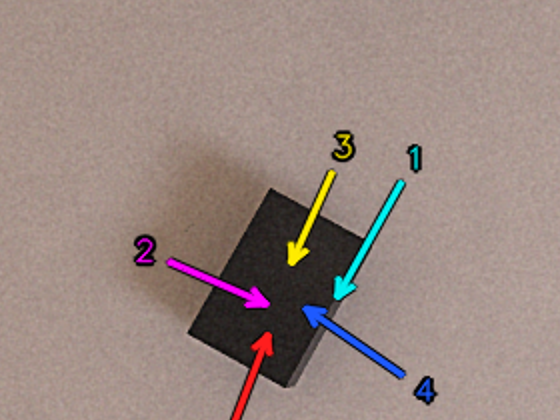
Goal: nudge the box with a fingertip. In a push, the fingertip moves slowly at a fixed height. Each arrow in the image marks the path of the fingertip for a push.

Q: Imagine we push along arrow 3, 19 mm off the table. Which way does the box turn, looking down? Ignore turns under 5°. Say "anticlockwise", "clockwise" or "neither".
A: neither
